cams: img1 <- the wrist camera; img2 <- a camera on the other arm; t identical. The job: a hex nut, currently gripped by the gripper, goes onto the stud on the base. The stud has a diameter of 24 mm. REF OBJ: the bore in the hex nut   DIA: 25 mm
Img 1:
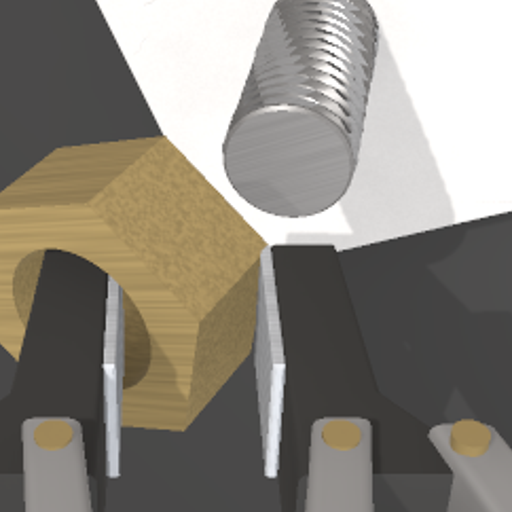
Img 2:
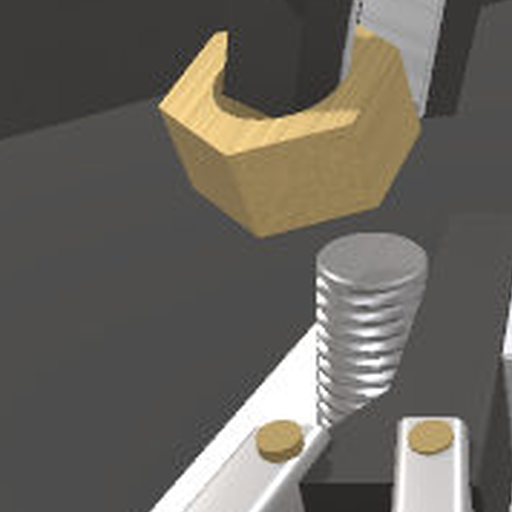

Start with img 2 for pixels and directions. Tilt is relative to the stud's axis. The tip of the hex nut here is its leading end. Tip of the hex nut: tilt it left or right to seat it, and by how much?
Left by 14°
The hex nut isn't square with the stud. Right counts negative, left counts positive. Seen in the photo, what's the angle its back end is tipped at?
14°
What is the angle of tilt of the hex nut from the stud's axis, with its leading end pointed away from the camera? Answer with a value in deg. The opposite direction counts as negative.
14
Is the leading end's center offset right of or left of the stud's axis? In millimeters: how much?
Left, 12.5 mm
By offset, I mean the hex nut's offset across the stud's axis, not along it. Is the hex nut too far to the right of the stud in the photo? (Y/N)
N
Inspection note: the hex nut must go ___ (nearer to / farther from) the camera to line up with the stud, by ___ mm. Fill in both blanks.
Farther from, 11.5 mm
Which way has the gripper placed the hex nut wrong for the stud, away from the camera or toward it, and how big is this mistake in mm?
Toward the camera, 11.5 mm.
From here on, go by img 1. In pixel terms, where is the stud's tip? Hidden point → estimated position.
(287, 164)
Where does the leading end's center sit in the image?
(154, 249)
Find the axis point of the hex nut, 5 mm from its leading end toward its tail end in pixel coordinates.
(137, 265)
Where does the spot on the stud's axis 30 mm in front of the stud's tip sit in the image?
(259, 267)
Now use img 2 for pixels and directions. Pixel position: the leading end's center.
(309, 159)
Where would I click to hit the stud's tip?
(372, 256)
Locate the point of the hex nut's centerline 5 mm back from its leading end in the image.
(302, 140)
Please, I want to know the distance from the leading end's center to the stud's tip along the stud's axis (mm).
28.4 mm
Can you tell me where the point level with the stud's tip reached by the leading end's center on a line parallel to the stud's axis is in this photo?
(310, 285)
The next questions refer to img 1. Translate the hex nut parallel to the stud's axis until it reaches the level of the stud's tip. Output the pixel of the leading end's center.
(191, 155)
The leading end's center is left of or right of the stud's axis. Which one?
Left
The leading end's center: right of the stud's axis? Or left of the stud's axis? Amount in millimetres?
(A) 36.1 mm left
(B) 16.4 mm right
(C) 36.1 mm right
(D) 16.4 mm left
D
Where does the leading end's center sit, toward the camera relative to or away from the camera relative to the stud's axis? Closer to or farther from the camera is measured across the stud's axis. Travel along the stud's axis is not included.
Away
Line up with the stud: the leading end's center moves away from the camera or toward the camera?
Toward
